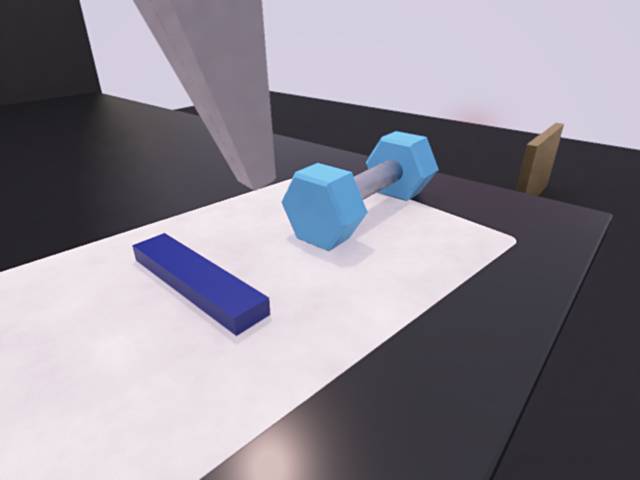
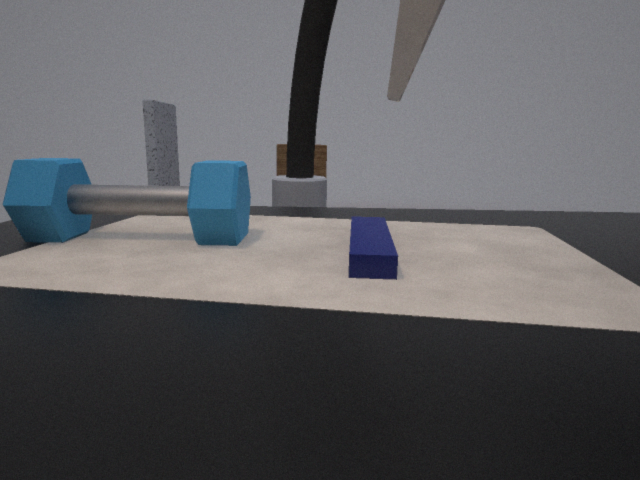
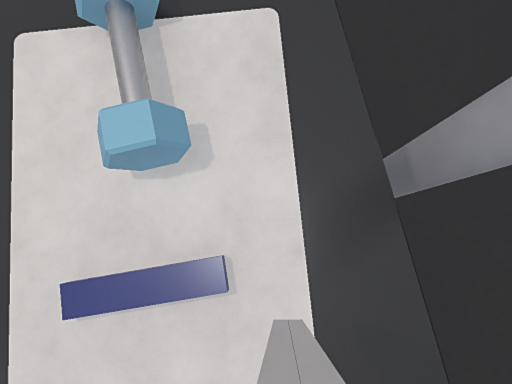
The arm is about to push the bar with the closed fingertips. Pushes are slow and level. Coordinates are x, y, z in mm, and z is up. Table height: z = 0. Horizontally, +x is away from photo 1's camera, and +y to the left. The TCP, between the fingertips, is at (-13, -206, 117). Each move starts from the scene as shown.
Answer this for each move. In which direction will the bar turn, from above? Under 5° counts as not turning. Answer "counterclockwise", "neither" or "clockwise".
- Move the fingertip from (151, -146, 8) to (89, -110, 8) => counterclockwise
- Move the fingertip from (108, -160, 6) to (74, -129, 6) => counterclockwise
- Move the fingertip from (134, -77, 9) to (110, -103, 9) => neither
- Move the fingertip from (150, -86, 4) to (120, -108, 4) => neither
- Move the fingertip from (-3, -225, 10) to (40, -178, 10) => neither
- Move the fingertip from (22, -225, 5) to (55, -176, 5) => neither
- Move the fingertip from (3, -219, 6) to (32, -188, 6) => neither
